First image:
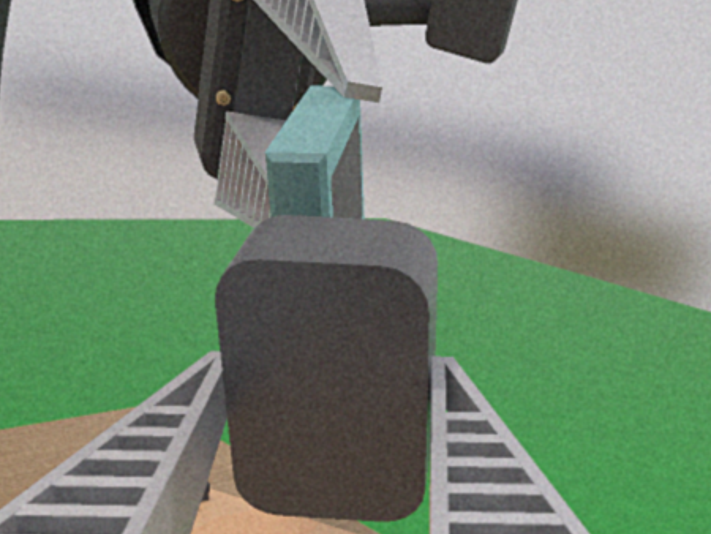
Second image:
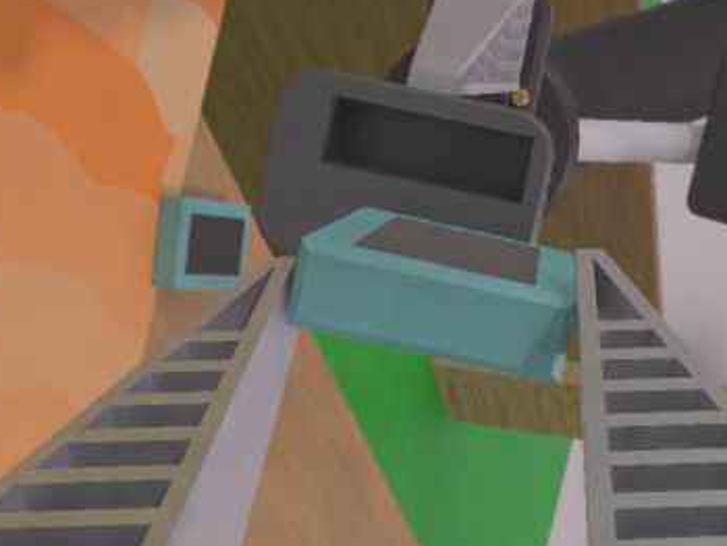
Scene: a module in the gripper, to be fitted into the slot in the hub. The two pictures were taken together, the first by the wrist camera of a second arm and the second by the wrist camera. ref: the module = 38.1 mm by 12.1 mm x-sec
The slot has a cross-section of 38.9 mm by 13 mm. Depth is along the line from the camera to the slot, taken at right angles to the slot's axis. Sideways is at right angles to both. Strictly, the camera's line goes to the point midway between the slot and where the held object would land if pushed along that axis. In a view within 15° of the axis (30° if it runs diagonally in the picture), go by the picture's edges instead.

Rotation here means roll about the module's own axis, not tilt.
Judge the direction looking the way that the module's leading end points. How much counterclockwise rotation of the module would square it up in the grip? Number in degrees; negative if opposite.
14

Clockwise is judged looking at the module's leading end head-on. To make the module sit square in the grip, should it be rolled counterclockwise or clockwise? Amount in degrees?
Clockwise, 14 degrees
